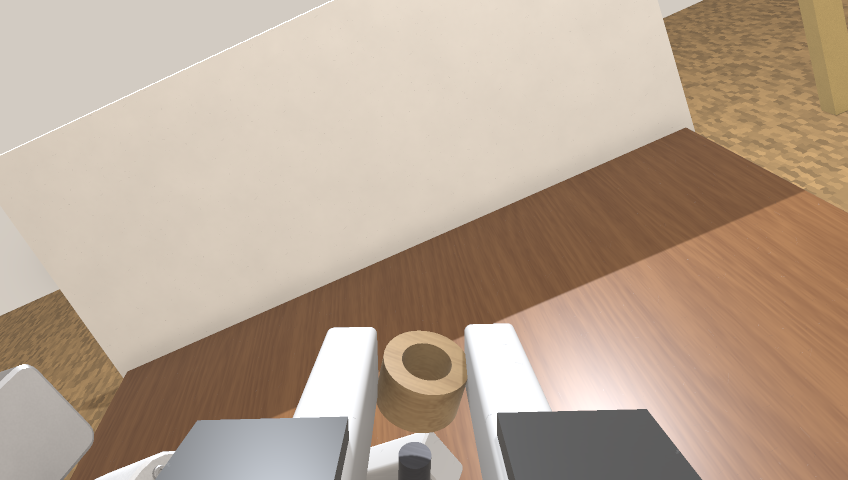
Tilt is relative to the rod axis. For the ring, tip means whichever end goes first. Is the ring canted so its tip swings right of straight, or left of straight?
Left

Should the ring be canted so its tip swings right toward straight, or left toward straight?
Right

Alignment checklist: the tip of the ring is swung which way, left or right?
left

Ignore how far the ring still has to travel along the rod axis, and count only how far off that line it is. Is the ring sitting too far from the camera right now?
Yes

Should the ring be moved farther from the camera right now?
No

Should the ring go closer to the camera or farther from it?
Closer
